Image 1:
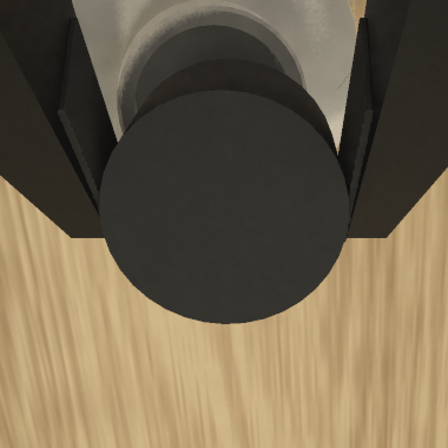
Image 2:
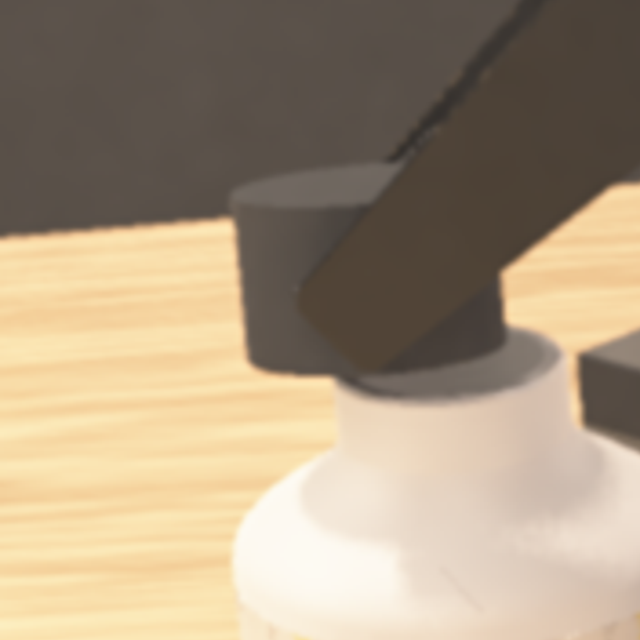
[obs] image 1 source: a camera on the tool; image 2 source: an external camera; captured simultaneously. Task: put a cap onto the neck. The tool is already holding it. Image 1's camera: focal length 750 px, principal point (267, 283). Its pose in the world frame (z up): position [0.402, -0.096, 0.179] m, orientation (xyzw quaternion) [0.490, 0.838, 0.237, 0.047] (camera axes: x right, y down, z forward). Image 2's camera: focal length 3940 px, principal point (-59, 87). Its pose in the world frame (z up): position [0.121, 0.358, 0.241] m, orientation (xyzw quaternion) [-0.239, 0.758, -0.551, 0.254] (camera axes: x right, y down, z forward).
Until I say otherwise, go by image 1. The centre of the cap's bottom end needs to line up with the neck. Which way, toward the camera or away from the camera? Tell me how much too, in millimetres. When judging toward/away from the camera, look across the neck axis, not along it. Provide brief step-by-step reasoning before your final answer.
Image 1: leading end at (231, 165), neck at (214, 107)
Image 2: leading end at (376, 351), neck at (448, 360)
Let g be the gap along the axis, d the offset away from image 1's camera, and s the offset to the right in image 1
s ≈ -0.8 mm
In image 1 it looks 10.3 mm out along the axis: 0.24 g + 0.97 d + 0.01 s = 10.3
In image 2 it looks 2.1 mm out along the axis: 0.94 g - 0.09 d - 0.33 s = 2.1
Solving: g = 2.9 mm, d = 9.9 mm
=> 9.9 mm toward
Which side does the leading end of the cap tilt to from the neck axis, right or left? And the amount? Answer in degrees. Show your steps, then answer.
Leading end at (231, 165)
20 mm back along its center line: (225, 206)
If it were straight, that would be at (245, 205)
The difference has a component of 19.4 px left
At about 6.62 px/mm, that's 19.4 / 6.62 = 2.9 mm
Its back end leans asin(2.9 / 20) = 8° that way, so its leading end points right
=> 8° right
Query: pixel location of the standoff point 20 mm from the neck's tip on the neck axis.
(226, 138)
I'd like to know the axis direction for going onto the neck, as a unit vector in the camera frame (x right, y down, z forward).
[-0.15, -0.44, 0.88]
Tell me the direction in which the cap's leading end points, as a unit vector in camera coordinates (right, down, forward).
[0.00, -0.45, 0.89]
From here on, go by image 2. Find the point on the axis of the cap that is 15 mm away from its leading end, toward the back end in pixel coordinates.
(367, 245)
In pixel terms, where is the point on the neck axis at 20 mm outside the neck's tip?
(435, 225)
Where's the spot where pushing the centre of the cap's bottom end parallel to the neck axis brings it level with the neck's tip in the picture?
(378, 370)
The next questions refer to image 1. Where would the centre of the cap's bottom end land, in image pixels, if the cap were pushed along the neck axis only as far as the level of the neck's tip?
(229, 160)
